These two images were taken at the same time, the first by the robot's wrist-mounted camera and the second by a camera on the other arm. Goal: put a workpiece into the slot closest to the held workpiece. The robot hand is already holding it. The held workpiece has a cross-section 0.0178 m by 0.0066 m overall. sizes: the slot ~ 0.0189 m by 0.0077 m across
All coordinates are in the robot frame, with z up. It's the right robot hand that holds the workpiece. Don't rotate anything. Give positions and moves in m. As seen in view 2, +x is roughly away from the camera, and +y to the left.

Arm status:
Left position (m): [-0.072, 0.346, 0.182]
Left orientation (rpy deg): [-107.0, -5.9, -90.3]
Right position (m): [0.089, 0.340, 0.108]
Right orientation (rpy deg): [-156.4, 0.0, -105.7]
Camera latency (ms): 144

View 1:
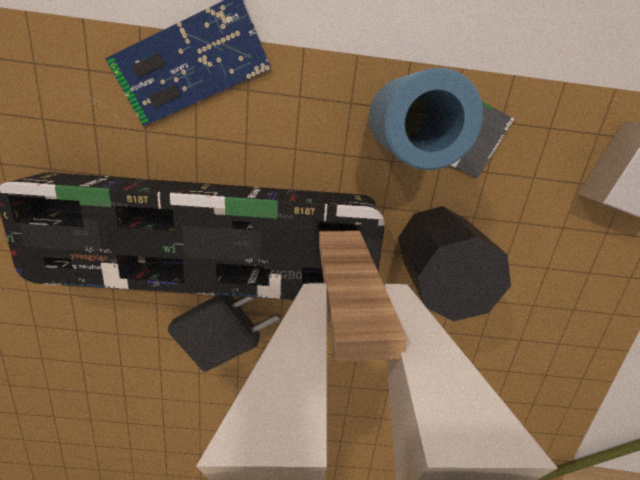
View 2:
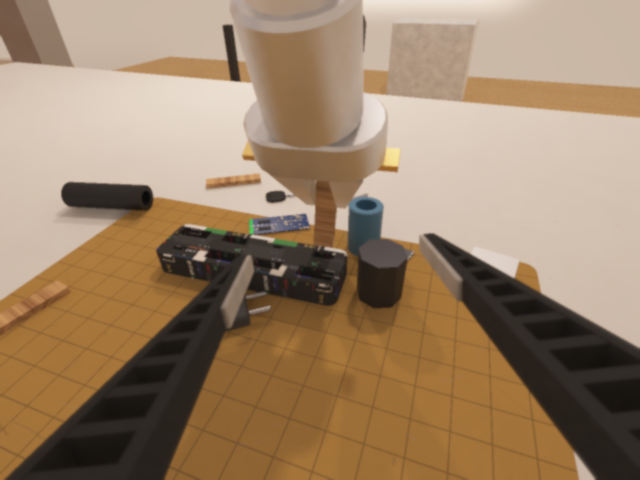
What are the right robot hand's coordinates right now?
[0.089, 0.340, 0.108]

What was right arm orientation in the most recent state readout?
[-156.4, 0.0, -105.7]
